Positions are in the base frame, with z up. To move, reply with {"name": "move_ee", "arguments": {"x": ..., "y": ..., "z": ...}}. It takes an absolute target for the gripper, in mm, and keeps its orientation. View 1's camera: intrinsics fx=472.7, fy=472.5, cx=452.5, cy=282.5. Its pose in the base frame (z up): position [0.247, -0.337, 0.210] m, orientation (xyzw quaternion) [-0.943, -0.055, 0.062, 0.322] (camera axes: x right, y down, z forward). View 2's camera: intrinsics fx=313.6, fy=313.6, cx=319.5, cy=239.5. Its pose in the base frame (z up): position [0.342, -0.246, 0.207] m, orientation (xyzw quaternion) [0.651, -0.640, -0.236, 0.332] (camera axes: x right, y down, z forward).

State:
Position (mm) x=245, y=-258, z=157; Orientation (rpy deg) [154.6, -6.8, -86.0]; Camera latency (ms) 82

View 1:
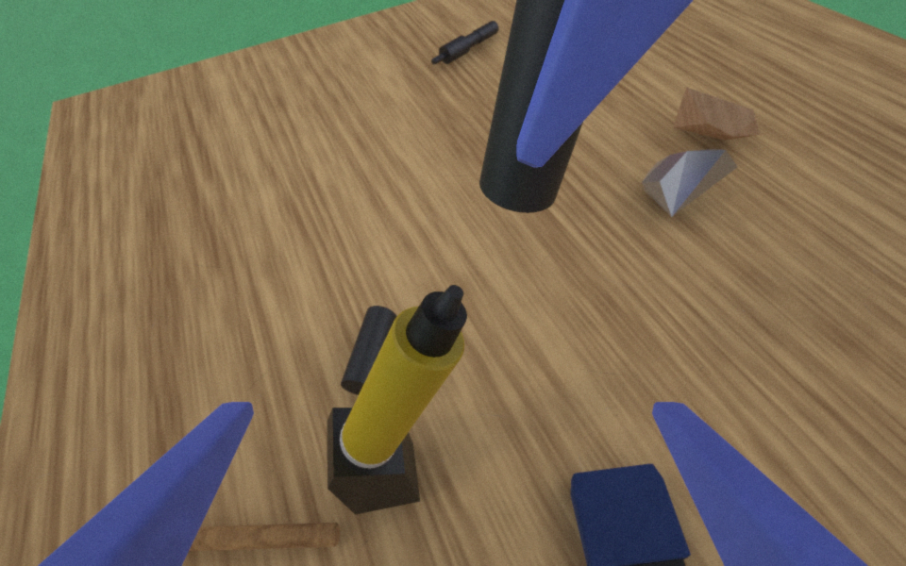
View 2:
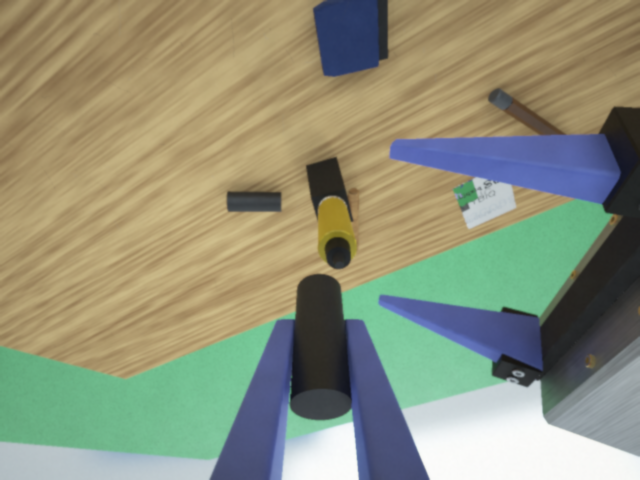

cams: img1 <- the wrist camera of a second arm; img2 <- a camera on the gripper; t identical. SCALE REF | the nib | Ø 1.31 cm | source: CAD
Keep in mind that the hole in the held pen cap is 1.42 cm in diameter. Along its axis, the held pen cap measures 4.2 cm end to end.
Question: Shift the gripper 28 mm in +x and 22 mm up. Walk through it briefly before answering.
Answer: Now at x=245, y=-258, z=157
Move by x=28, y=0, z=22
x: 245 + 28 = 273
y: -258 + 0 = -258
z: 157 + 22 = 179
Answer: {"name": "move_ee", "arguments": {"x": 273, "y": -258, "z": 179}}
